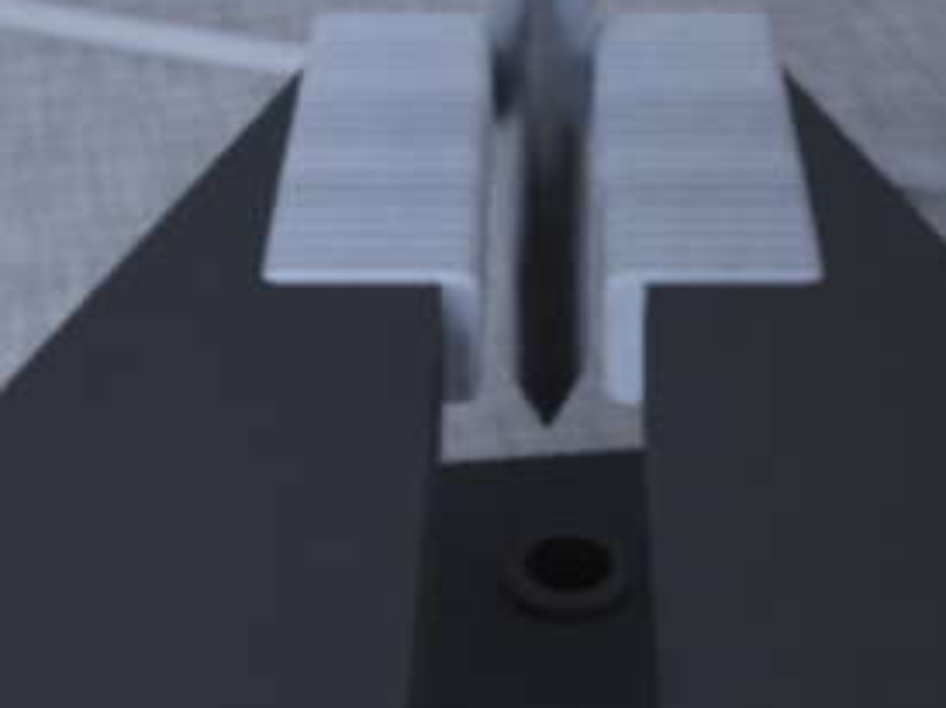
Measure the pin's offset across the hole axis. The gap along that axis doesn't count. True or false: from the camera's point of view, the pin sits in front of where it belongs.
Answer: False

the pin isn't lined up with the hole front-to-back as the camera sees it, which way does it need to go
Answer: forward, toward the camera

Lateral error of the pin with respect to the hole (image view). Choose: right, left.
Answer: Left

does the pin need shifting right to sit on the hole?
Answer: yes

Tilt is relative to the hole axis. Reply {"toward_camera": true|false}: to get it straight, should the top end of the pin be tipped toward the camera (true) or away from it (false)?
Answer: {"toward_camera": false}
